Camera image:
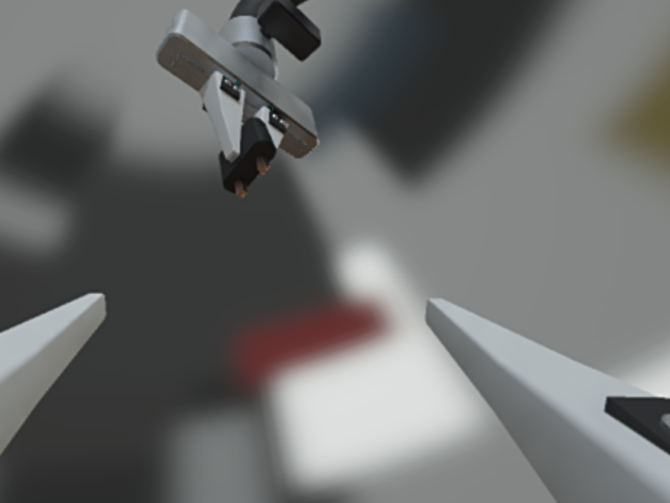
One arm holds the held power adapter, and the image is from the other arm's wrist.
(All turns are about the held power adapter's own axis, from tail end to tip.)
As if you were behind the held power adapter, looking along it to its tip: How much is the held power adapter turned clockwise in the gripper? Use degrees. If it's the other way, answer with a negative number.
0
